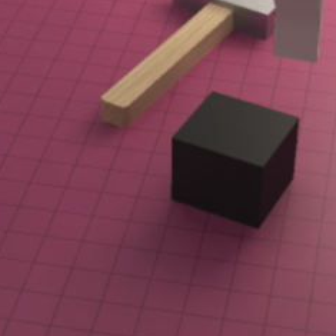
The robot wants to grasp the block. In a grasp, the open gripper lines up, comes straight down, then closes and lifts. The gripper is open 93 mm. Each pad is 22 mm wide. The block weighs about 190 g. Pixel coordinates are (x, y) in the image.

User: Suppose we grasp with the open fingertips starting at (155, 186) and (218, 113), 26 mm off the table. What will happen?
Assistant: It's held firmly, and lifts cleanly.
